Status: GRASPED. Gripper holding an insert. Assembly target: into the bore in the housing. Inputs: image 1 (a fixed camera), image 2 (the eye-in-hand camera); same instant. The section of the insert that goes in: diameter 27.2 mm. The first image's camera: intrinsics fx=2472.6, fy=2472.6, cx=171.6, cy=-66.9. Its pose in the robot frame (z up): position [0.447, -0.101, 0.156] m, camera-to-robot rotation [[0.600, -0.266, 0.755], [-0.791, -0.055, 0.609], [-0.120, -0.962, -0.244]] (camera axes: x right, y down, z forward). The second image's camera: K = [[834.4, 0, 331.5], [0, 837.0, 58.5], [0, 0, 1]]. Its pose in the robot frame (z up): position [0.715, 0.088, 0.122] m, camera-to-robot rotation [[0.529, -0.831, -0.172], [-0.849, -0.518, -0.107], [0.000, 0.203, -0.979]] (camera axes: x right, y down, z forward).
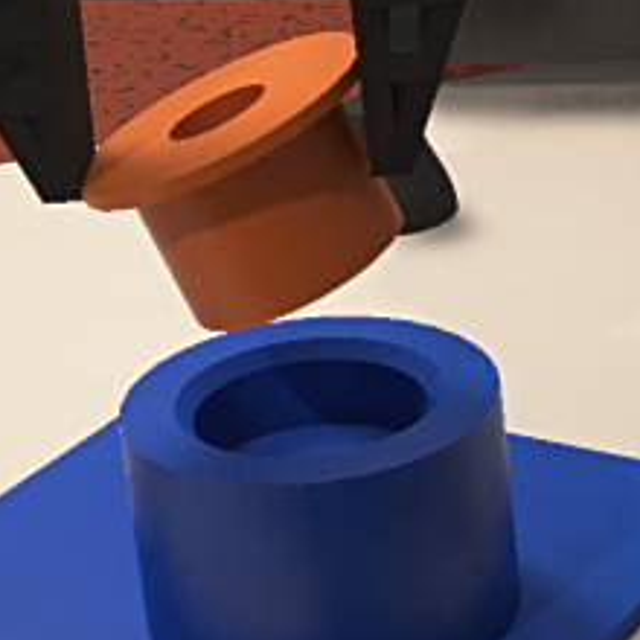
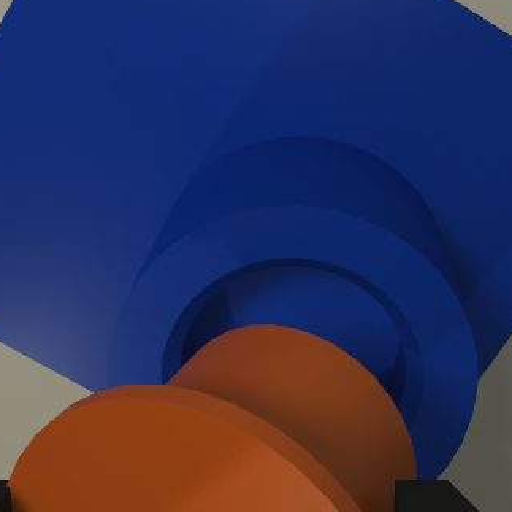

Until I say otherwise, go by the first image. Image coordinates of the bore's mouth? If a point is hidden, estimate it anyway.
(308, 394)
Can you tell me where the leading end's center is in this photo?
(298, 266)
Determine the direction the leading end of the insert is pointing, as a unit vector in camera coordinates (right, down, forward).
[0.46, 0.87, 0.18]
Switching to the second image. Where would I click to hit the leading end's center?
(289, 447)
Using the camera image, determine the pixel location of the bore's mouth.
(292, 380)
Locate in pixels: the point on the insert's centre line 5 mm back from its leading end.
(269, 478)
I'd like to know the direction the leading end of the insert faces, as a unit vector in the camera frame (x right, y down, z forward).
[0.35, -0.19, 0.92]
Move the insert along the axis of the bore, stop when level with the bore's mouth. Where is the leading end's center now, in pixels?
(295, 364)
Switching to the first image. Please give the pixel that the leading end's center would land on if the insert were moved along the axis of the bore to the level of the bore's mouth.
(312, 385)
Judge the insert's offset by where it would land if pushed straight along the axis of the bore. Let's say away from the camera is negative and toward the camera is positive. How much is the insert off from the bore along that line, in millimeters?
-2.1 mm
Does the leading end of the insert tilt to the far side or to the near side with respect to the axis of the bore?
near side
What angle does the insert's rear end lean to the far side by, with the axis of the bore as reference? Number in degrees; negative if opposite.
2
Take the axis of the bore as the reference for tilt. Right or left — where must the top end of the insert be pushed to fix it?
It must be pushed to the right.
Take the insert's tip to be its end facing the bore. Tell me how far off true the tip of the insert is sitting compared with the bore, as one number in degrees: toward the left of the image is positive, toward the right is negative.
-20°
